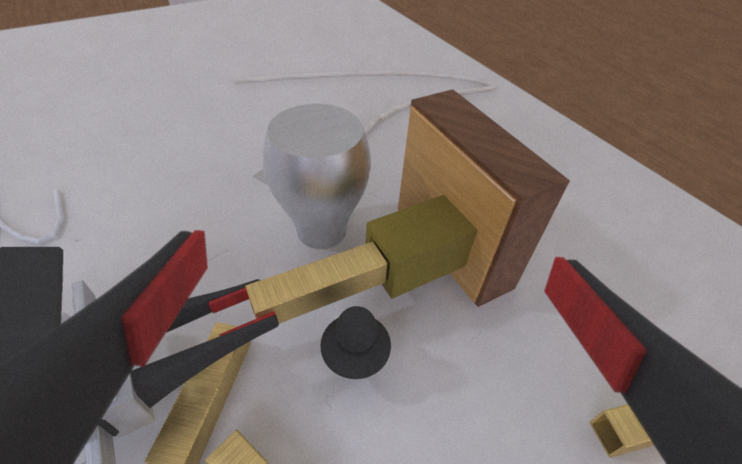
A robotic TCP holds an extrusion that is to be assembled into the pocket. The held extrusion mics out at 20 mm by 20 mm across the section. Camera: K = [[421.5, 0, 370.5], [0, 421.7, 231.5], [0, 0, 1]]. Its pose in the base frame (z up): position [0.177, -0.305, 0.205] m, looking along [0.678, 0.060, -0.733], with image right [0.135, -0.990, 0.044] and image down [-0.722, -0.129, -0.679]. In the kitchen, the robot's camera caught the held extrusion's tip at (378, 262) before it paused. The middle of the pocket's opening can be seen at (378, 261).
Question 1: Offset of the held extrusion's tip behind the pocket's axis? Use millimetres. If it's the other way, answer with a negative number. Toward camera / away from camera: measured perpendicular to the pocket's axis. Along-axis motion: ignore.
-4
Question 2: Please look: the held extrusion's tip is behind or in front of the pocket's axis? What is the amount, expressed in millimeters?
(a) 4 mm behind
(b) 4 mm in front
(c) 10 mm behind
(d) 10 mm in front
b
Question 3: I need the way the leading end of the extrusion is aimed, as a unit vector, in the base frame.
[0.56, -0.83, 0.00]
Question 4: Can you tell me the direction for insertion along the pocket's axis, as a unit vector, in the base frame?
[0.59, -0.81, 0.00]
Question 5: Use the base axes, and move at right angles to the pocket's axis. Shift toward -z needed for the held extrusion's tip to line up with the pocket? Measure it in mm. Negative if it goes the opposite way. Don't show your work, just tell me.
+3
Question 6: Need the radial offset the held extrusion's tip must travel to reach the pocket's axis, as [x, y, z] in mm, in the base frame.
[2.1, 1.5, -2.8]
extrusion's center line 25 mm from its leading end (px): (341, 275)
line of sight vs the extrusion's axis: 71.0°
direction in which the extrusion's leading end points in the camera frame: [0.89, -0.30, 0.33]
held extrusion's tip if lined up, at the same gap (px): (376, 262)
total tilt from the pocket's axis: 2.0°
